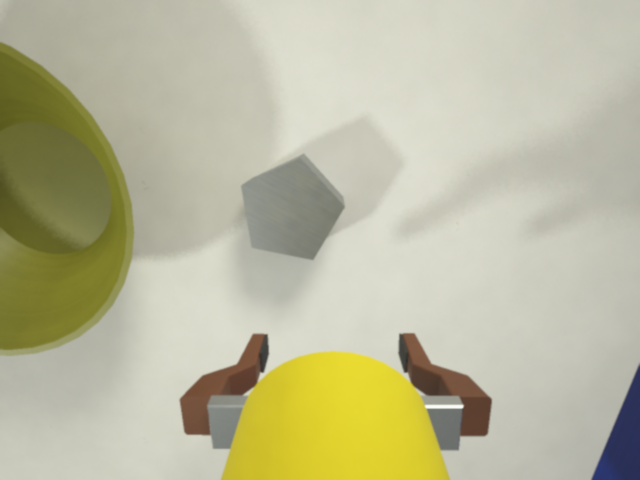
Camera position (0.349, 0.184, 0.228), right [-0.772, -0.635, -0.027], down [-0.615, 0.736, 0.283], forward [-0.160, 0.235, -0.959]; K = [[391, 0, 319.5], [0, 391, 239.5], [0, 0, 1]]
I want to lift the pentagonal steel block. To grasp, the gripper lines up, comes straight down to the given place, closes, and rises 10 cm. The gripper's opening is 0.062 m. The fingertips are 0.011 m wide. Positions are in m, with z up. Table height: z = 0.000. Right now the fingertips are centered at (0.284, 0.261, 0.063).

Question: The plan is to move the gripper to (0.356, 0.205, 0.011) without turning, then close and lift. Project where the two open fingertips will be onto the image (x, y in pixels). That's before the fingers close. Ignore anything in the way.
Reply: (239, 149) and (353, 146)

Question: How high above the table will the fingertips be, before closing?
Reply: 0.011 m

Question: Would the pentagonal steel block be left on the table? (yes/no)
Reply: yes

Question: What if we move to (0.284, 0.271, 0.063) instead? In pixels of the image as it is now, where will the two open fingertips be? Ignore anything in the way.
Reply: (256, 357) and (384, 357)
